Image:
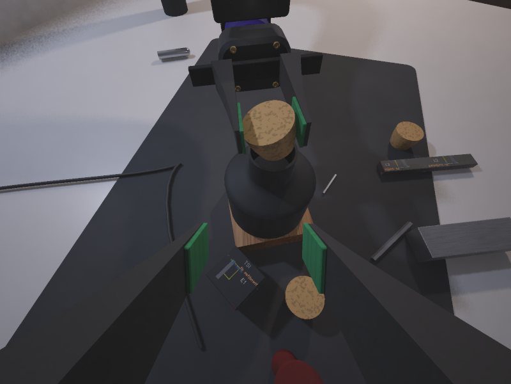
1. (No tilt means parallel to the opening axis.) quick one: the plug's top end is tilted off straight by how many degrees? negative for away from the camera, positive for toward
+6.1°
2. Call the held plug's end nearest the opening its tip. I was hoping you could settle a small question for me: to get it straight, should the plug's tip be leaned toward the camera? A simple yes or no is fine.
Yes
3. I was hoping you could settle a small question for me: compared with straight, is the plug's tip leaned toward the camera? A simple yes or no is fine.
No
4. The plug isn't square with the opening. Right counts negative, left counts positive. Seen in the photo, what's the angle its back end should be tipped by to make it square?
-18.2°
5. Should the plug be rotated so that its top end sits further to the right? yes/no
yes
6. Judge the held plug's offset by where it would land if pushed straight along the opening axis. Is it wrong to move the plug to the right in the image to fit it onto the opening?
Yes
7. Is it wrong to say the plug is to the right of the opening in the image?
No
